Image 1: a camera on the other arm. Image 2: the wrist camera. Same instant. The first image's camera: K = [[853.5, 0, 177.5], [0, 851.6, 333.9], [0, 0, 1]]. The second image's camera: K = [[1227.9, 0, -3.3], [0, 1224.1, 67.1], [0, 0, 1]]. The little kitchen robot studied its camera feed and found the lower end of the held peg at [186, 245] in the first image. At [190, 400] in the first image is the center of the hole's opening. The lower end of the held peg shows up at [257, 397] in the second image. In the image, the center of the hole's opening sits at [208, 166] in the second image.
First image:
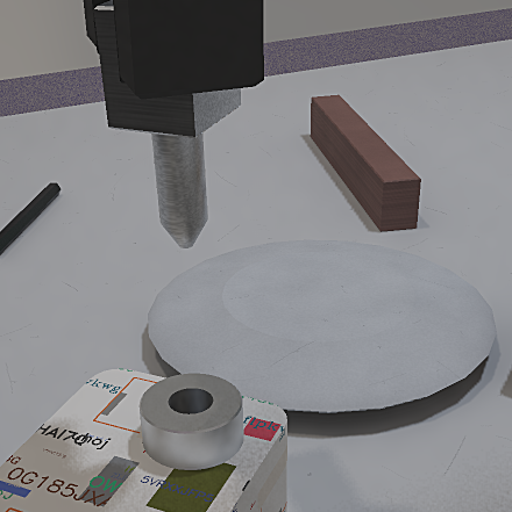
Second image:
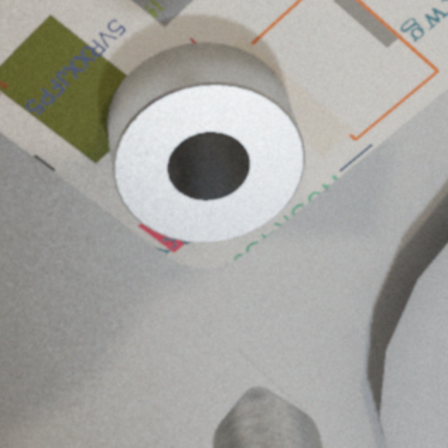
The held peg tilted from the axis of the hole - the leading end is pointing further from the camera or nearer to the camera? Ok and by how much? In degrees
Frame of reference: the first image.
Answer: 2° further

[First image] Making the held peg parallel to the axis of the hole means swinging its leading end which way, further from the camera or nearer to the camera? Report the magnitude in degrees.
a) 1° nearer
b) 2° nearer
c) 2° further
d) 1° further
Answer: b

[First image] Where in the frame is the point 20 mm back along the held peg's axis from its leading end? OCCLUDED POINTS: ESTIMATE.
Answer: [178, 152]

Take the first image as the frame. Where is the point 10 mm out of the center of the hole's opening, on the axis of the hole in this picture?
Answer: [188, 363]

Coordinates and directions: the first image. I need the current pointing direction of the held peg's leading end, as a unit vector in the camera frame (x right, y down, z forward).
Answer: [0.08, 0.84, 0.54]

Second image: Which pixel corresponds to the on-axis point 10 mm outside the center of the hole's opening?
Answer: [219, 213]

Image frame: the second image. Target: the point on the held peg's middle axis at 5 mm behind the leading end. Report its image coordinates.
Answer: [264, 435]

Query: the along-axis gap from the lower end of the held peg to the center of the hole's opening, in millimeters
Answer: 38.6

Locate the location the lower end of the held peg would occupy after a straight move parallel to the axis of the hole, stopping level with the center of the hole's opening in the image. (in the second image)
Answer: [208, 174]

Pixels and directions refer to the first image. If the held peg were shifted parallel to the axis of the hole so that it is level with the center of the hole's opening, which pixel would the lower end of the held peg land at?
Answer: [195, 399]

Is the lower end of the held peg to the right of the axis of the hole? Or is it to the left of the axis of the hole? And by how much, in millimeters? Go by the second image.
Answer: 0.3 mm left
